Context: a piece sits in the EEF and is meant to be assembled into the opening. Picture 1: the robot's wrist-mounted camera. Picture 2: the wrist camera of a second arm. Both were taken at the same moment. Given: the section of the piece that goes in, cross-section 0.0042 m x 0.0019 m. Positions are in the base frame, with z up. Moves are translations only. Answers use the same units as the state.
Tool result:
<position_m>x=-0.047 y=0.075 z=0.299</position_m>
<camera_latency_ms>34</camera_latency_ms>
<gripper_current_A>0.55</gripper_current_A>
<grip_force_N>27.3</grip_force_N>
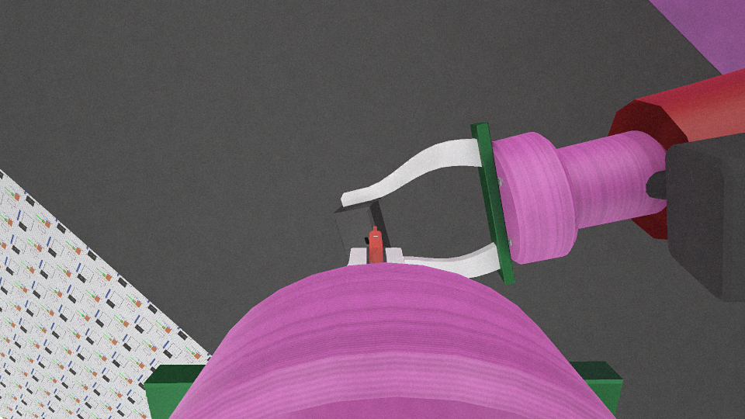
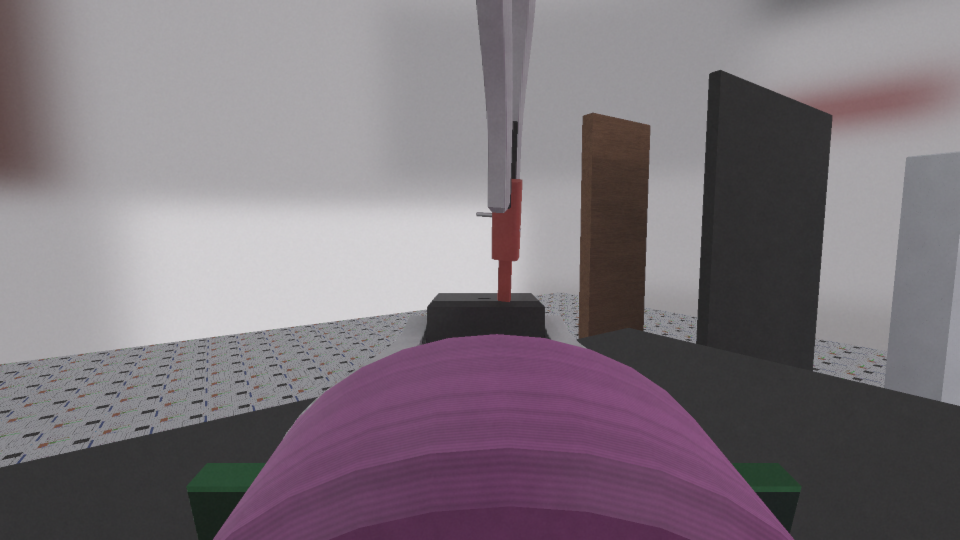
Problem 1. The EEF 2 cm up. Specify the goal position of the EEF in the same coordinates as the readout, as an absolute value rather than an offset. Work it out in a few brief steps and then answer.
Now at x=-0.047 y=0.075 z=0.299
Move by x=0.000 y=0.000 z=0.020
x: -0.047 + 0.000 = -0.047
y: 0.075 + 0.000 = 0.075
z: 0.299 + 0.020 = 0.319
So: x=-0.047 y=0.075 z=0.319
